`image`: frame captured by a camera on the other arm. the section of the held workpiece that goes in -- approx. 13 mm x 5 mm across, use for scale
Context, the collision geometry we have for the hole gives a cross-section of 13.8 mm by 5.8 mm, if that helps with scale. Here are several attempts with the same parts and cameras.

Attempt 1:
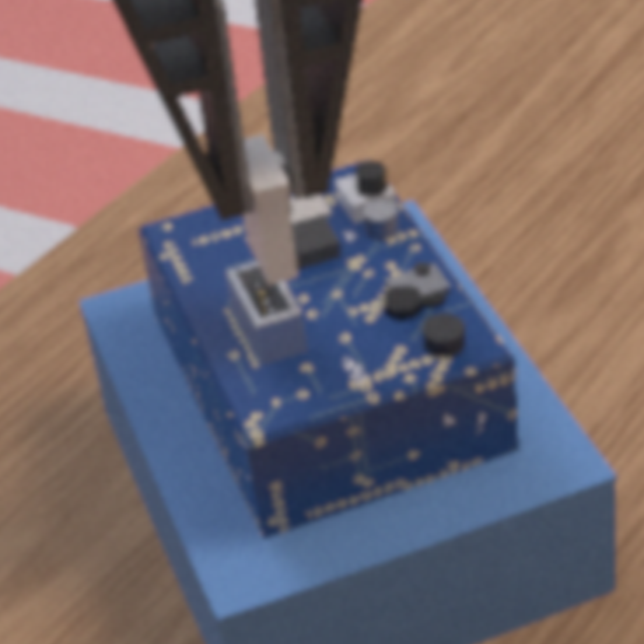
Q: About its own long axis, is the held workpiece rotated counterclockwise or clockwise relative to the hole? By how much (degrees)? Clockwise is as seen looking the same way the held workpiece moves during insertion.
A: Clockwise, 3°
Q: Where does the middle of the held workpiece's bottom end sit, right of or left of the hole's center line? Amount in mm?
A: Right, 2 mm

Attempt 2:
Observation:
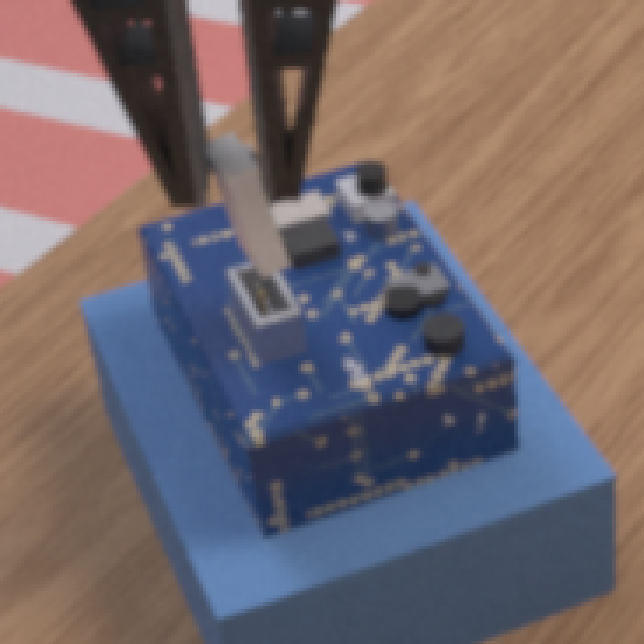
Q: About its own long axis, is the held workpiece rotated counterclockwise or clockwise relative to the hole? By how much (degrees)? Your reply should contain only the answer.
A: Counterclockwise, 1°
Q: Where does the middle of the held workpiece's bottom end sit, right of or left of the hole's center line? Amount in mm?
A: Right, 1 mm

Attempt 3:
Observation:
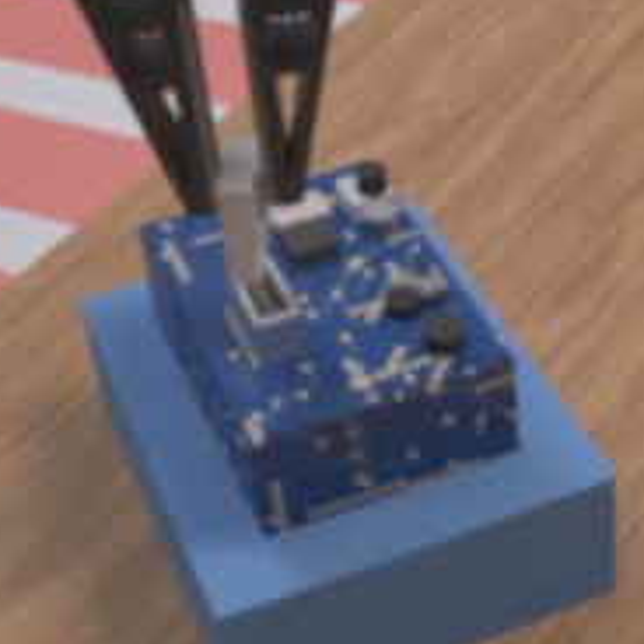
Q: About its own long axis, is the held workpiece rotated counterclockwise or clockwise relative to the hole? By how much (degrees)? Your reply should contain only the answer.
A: Clockwise, 26°
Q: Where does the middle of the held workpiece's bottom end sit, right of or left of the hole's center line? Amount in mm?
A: Left, 2 mm
